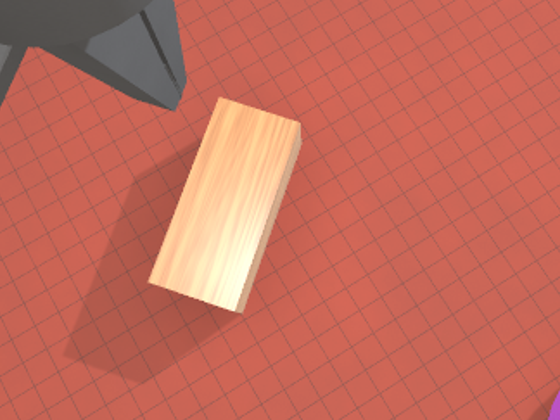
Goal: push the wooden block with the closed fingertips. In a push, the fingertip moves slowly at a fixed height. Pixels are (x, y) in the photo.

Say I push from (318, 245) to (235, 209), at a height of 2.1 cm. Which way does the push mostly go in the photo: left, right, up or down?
left

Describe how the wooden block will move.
It slides along with almost no turn.
